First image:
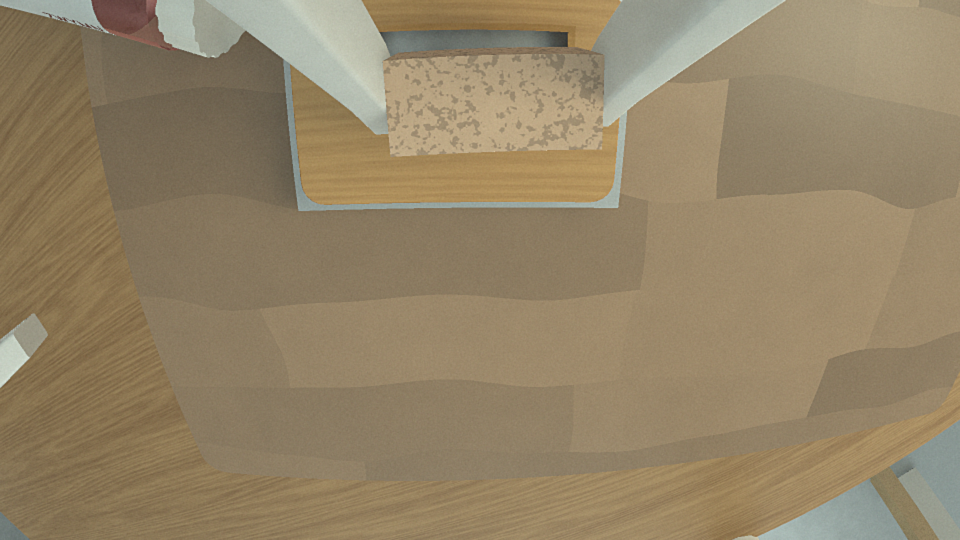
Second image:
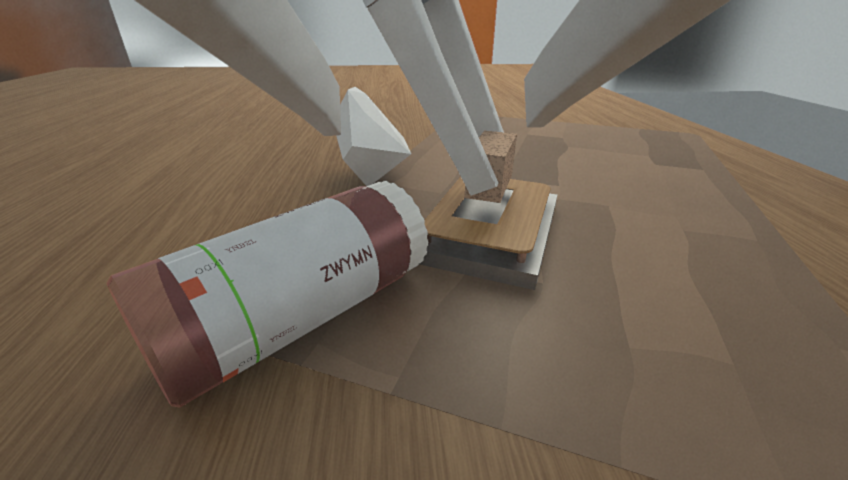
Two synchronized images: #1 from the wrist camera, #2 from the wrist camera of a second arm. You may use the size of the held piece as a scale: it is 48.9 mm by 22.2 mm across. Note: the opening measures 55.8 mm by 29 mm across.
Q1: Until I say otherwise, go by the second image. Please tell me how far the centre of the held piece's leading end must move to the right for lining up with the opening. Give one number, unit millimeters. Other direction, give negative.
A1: -2
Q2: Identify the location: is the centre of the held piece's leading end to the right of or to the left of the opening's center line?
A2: right
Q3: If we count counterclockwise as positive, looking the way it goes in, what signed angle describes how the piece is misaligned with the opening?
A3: 2°
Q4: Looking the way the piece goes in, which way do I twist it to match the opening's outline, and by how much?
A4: Clockwise, 2°
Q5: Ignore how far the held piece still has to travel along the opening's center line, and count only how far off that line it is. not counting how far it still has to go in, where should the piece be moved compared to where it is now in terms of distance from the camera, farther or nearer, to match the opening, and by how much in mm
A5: nearer, 4 mm
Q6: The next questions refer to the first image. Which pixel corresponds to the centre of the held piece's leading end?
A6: (489,87)
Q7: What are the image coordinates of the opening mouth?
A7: (472,78)
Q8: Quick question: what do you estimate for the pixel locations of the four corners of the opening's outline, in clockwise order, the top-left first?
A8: (374,32), (568,32), (564,127), (378,128)
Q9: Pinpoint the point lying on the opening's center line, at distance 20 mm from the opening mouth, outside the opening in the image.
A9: (473,87)
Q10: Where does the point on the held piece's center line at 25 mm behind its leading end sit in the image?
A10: (494,101)
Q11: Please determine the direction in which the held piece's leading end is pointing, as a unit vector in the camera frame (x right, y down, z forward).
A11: [-0.03, -0.45, 0.89]
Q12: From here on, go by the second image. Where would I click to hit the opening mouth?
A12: (484,200)
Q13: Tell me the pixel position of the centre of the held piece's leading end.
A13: (489,185)
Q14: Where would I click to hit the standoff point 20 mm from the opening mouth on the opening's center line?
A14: (487,172)
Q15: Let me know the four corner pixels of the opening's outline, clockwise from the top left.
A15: (474,182), (514,188), (497,223), (451,214)
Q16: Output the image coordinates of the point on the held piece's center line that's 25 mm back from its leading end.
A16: (493,148)
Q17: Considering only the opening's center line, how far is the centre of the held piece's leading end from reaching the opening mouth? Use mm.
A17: 9 mm
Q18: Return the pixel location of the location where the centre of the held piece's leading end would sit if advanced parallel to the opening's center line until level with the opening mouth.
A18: (488,198)
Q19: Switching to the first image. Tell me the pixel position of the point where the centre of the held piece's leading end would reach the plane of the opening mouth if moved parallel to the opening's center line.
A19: (488,83)
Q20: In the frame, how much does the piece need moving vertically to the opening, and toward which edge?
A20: 1 mm, toward the top edge
